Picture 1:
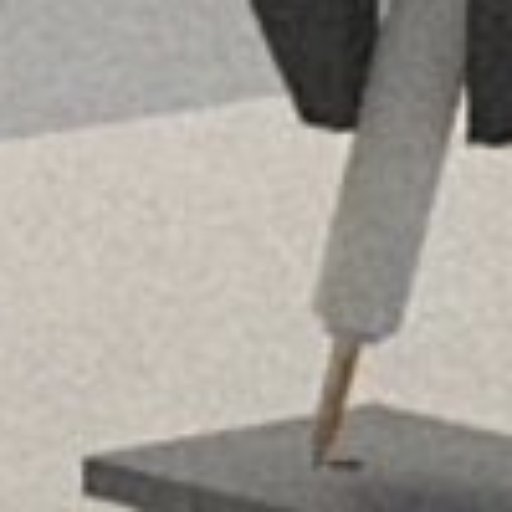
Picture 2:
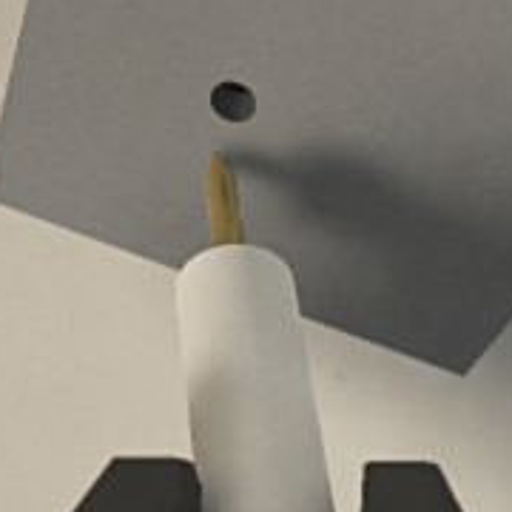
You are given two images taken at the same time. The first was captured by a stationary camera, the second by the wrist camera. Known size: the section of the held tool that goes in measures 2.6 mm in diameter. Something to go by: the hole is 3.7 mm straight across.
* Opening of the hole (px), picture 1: x=346, y=464
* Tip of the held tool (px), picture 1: x=314, y=469
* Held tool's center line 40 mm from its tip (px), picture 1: x=417, y=77
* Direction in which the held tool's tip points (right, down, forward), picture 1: [-0.21, 0.96, 0.18]
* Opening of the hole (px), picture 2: x=233, y=102
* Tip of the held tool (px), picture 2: x=216, y=152
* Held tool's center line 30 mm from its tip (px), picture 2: x=256, y=437
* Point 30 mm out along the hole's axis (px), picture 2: x=181, y=384
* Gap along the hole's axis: 0.2 mm
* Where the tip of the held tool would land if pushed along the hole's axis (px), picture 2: x=216, y=151
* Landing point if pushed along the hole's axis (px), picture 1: x=314, y=471
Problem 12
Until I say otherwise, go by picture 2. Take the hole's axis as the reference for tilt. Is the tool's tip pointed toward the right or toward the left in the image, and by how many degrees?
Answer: Toward the left, 12°
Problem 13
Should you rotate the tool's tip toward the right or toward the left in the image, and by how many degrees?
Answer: Toward the right, 12°
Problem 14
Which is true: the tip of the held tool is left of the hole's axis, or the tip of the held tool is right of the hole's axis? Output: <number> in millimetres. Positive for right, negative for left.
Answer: -0.6
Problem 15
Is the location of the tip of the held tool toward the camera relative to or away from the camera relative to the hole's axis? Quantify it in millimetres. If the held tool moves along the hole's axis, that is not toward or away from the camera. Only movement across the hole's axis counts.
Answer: Away, 5.1 mm
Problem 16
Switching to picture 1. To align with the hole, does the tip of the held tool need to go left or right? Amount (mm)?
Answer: Right, 2.9 mm
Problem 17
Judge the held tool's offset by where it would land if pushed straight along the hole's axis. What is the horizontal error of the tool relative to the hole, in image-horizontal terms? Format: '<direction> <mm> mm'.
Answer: left 2.9 mm
